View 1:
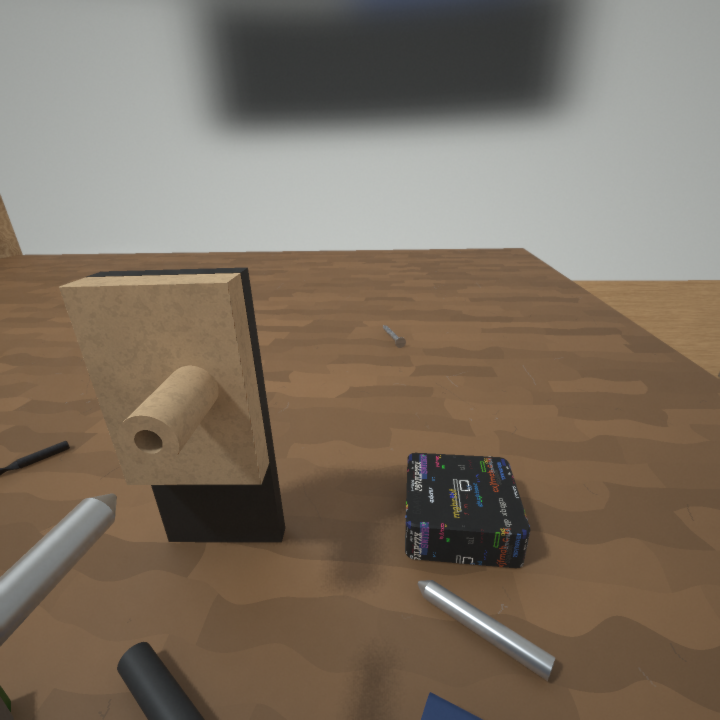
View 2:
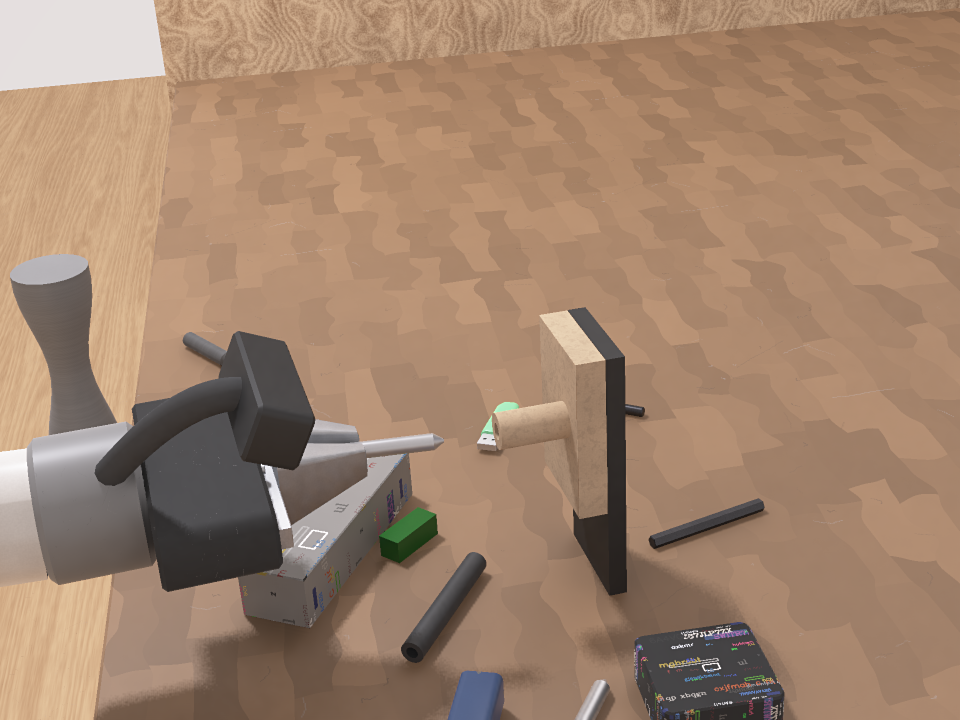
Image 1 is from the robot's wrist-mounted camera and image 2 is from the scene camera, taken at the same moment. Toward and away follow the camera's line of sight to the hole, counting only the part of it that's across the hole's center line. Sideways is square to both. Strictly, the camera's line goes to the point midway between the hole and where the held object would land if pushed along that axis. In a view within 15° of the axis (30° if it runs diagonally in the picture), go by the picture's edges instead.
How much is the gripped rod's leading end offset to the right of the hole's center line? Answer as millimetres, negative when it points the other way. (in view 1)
1.9

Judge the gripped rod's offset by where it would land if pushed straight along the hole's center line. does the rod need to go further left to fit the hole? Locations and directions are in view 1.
yes

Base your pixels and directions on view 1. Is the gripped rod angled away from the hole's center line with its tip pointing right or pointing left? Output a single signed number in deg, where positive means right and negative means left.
5

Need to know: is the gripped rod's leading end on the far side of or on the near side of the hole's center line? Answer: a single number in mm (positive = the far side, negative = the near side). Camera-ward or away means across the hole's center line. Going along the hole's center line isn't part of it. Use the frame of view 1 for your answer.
-7.9

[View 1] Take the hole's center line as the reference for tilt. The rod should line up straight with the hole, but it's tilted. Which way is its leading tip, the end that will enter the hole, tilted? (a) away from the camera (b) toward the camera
b

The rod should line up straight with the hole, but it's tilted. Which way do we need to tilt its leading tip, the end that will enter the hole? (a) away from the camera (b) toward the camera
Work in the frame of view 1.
a

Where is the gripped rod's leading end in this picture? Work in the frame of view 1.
(113, 496)

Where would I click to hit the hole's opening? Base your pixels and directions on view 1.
(148, 441)

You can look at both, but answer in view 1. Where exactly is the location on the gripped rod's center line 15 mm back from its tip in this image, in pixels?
(59, 550)

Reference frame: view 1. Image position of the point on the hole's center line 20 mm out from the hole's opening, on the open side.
(109, 488)

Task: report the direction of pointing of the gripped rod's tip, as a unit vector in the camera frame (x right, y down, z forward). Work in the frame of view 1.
[0.18, -0.44, 0.88]

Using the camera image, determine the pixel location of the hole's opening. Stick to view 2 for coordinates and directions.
(496, 431)

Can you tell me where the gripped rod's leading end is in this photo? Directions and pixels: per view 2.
(443, 440)

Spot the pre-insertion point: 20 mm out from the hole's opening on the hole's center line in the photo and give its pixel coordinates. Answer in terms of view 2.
(456, 438)

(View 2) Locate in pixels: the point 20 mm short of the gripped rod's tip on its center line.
(401, 445)

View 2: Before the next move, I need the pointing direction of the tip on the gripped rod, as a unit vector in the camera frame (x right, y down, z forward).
[0.99, -0.11, 0.06]

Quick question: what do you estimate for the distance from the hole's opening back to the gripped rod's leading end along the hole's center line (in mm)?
27.6 mm

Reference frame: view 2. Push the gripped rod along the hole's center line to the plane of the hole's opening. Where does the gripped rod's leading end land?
(500, 430)

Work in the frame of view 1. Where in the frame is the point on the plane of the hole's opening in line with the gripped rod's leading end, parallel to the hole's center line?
(167, 429)

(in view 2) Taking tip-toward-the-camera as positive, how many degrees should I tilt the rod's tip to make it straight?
-8 degrees
